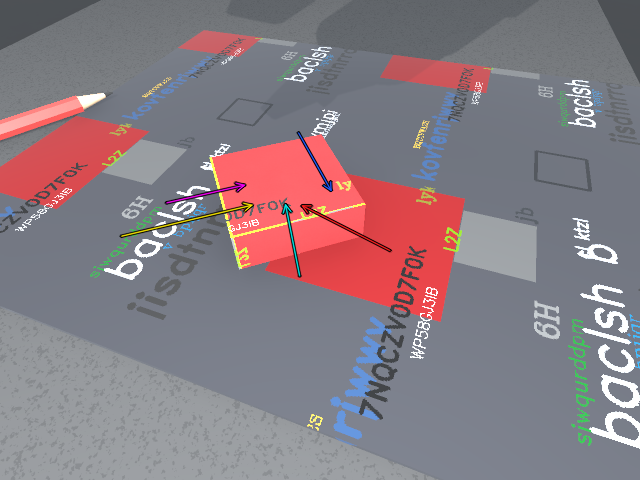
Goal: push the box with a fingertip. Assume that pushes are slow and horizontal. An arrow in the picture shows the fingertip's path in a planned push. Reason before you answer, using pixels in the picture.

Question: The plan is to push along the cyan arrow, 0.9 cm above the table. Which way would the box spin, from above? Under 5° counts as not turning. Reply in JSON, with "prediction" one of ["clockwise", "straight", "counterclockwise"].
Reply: Center of mass: (284, 195)
Path: (299, 276) to (285, 204)
The line of the push goes through the center of mass.
That leaves almost no lever to turn it.
Answer: {"prediction": "straight"}
